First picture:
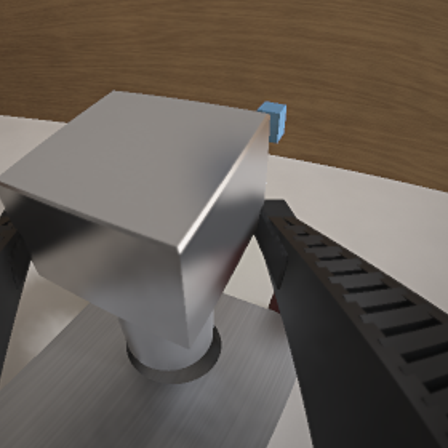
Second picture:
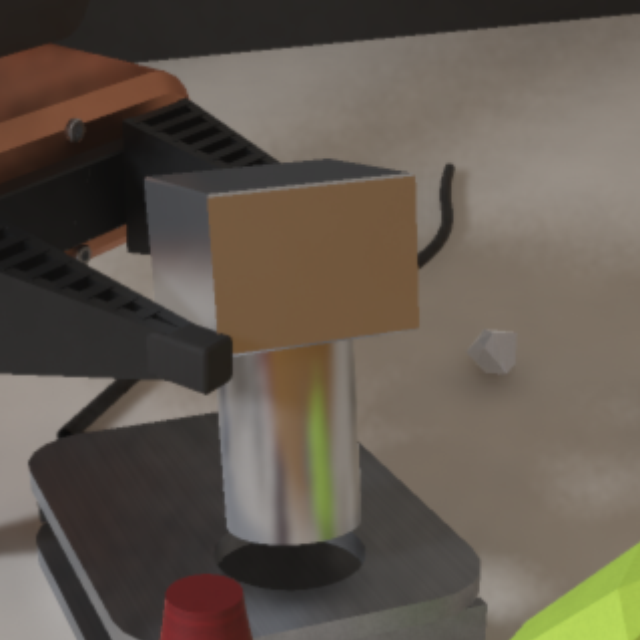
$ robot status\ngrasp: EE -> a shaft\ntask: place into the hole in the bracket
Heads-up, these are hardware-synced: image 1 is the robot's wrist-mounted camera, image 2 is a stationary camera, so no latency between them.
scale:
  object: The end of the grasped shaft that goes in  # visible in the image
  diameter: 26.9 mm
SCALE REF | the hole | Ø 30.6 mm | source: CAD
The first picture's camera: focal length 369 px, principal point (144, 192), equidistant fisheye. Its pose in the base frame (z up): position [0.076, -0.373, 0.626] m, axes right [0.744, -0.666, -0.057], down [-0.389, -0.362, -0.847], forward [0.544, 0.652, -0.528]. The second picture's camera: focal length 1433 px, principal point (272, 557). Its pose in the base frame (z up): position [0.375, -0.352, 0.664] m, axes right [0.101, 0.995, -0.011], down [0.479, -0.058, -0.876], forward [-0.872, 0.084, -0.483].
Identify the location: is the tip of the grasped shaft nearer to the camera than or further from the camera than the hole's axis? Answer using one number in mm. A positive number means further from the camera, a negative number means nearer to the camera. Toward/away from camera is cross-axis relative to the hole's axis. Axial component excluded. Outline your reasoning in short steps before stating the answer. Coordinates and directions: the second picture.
The second picture: tip at (294, 521), hole at (289, 552)
The first picture: tip at (169, 331), hole at (173, 343)
Let g be the gap along the axis, d the offset away from the second picture's camera, and s the offset to the right in the second picture
s ≈ 0.9 mm
In the second picture it looks 6.2 mm out along the axis: 0.88 g + 0.48 d = 6.2
In the first picture it looks 3.7 mm out along the axis: 0.57 g - 0.52 d + 0.64 s = 3.7
Solving: g = 6.5 mm, d = 1.1 mm
Answer: +1.1

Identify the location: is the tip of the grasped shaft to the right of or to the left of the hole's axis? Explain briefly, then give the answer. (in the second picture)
Tip at (294, 521), hole at (289, 552)
Gap along the axis ≈ 6.4 mm
Pushed straight in, it lands at (294, 549)
Its miss has a component of 4.4 px to the right
Scale that way ≈ 4.98 px/mm
Offset = 4.4 / 4.98 = 0.9 mm
Answer: Right

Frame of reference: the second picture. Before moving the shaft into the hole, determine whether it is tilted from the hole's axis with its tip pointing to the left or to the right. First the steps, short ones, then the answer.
Tip at (294, 521)
50 mm back along its center line: (279, 268)
If it were straight, that would be at (293, 277)
The difference has a component of 13.8 px to the left
At about 5.42 px/mm, that's 13.8 / 5.42 = 2.5 mm
Its top leans asin(2.5 / 50) = 3° that way, so its tip points to the right
Answer: Right

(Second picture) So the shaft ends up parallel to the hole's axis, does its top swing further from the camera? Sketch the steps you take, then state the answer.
If it were straight, the shaft would be seen about 63° from end-on
It's seen about 71° from end-on
Its top leans 71 - 63 = 8° further from the camera, so its tip points nearer to the camera
Answer: No
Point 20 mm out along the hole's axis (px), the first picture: (173, 303)
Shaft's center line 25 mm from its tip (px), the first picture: (160, 284)
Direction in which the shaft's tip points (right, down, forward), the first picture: [0.14, 0.77, 0.62]
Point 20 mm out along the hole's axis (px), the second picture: (289, 461)
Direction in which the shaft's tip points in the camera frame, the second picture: [0.06, 0.93, 0.35]
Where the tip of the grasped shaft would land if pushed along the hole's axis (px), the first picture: (169, 343)
